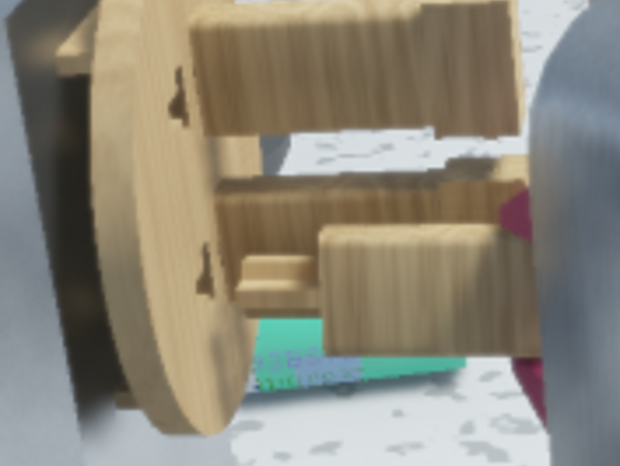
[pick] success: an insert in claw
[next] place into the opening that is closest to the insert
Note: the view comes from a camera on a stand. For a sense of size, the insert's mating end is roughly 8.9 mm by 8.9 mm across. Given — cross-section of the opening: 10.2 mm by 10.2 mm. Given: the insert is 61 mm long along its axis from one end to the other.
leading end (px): (241, 292)
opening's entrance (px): (204, 283)
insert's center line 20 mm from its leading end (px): (372, 291)
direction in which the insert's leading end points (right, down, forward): [-1.00, 0.00, 0.06]
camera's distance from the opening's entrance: 35.1 cm
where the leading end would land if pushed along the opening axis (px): (209, 293)
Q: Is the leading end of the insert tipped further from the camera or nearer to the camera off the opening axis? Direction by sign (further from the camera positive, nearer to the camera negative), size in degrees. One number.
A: -2
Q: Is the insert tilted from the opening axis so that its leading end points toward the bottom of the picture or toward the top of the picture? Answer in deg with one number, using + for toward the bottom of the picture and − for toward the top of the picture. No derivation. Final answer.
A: -2
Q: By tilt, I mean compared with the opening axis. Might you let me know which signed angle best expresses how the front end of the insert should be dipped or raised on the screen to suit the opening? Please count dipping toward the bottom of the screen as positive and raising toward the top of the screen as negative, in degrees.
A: +2°
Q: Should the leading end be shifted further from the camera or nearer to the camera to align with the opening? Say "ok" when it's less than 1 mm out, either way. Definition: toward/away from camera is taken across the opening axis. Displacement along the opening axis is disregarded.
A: nearer
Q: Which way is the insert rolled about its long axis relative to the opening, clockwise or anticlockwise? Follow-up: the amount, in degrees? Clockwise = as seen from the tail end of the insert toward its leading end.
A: Can't tell exactly from this view: probably between 29 deg clockwise and 1 deg clockwise. I'd look again from closer, or from another side.
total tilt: 3 deg
